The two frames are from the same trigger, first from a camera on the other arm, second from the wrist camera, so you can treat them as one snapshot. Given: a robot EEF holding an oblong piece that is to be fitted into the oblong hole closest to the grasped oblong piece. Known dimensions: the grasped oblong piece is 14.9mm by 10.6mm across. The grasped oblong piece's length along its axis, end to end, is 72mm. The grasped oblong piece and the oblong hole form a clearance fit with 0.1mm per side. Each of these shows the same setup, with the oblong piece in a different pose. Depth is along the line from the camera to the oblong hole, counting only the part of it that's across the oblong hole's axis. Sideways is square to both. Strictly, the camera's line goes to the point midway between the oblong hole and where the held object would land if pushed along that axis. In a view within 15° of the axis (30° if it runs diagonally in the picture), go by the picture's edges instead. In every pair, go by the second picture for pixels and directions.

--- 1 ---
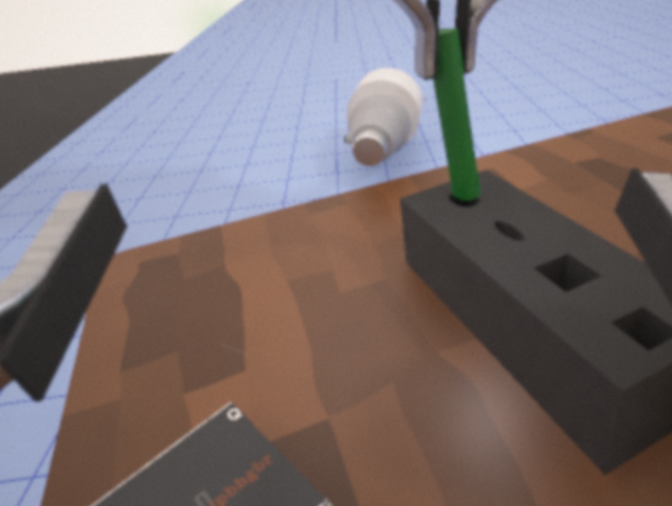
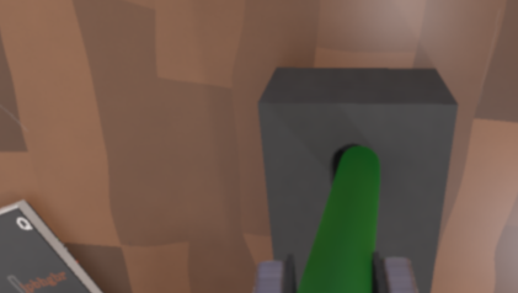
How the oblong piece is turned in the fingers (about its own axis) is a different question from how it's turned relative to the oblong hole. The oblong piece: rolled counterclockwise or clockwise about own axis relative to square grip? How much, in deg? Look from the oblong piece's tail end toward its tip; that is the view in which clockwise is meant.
2° counterclockwise
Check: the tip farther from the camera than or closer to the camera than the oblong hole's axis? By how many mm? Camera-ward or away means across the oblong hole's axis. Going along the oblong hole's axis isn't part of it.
0.6 mm closer
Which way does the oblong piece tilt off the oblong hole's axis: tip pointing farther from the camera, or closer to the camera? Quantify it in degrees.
6° farther
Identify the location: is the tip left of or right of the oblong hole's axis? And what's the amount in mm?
2.1 mm right
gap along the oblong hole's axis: 2.0 mm

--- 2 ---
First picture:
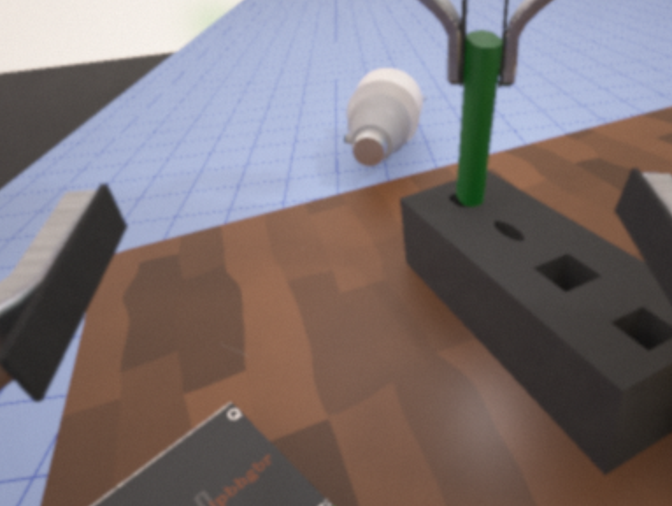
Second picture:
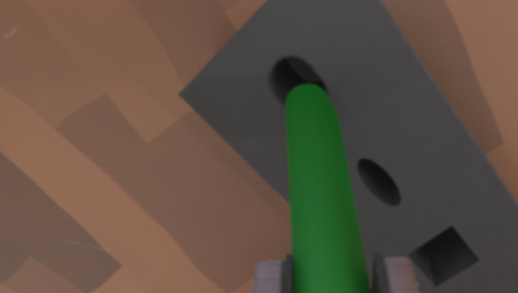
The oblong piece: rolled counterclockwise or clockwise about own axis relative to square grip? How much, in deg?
30° counterclockwise
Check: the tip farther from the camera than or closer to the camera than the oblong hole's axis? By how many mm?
3.4 mm farther
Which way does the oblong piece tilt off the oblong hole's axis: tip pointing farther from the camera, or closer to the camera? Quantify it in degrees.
9° closer
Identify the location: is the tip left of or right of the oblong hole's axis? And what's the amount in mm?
4.4 mm right
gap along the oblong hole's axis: 4.0 mm

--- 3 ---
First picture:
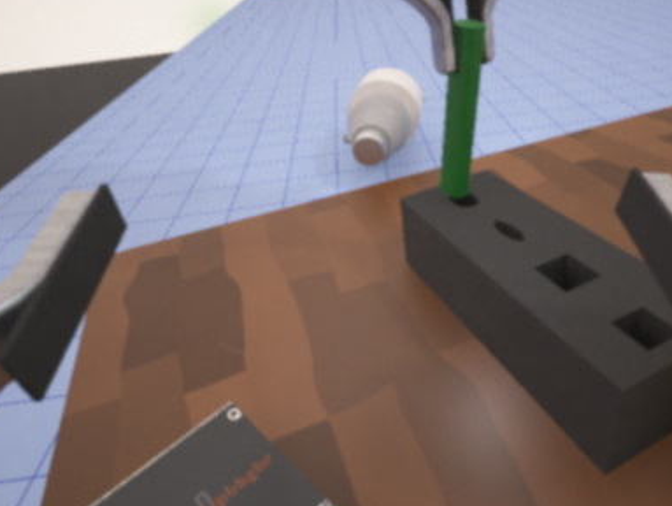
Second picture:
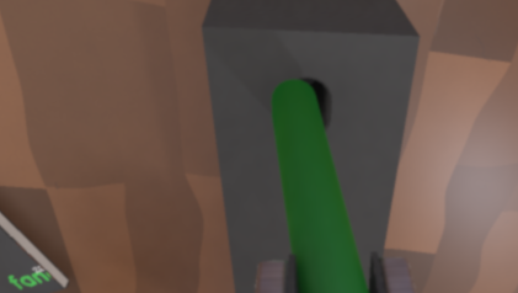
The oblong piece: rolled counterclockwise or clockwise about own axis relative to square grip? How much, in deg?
3° clockwise
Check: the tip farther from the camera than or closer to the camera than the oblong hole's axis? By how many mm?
2.6 mm closer
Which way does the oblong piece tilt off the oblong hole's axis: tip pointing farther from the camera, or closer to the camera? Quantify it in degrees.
5° closer
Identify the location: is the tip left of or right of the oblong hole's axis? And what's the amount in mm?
3.4 mm left
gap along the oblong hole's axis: 5.1 mm

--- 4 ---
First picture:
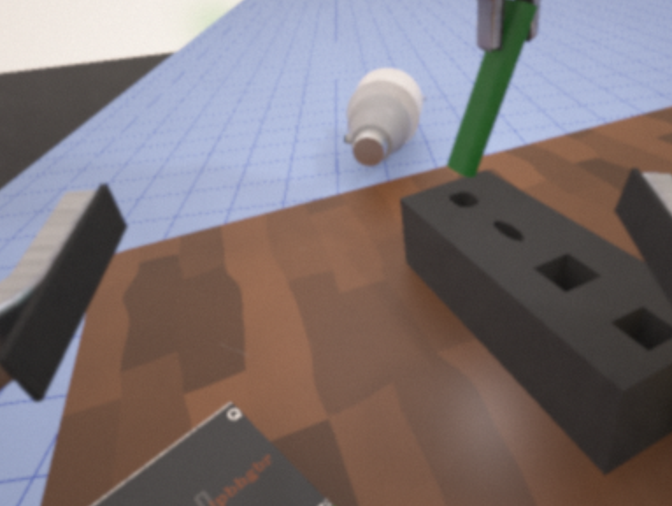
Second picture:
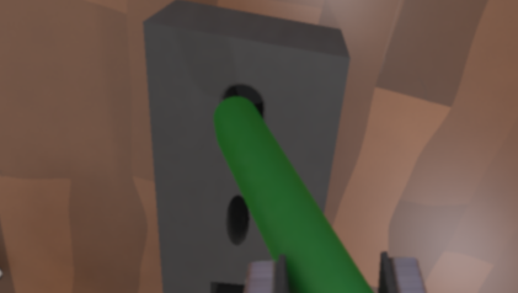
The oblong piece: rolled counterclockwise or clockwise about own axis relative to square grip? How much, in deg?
1° clockwise
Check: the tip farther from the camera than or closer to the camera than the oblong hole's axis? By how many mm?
1.6 mm closer
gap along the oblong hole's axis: 13.9 mm

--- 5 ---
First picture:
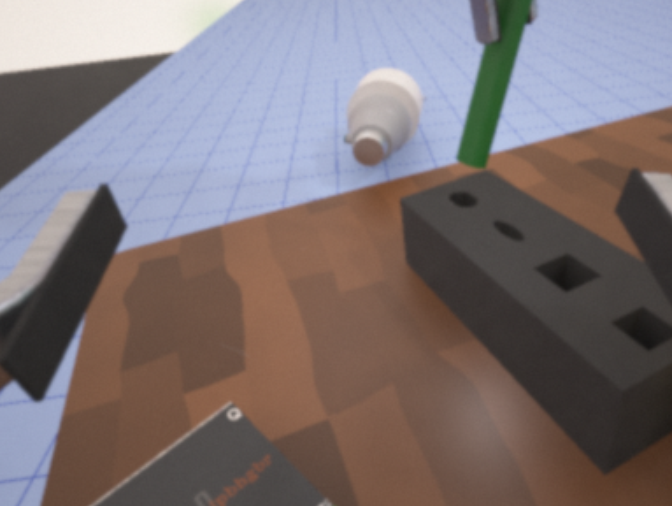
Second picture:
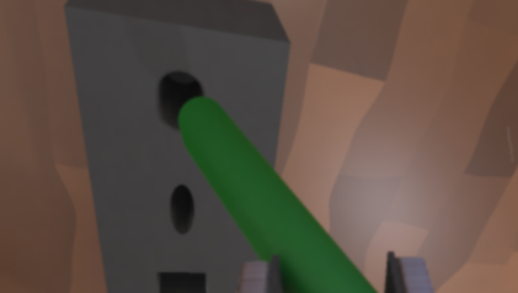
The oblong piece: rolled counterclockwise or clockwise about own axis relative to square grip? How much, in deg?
2° clockwise
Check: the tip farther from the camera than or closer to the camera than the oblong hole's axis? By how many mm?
1.2 mm closer
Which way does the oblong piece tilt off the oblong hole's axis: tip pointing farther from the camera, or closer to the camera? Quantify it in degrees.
1° closer
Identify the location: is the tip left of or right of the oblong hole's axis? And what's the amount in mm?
5.1 mm right
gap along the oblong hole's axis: 16.1 mm
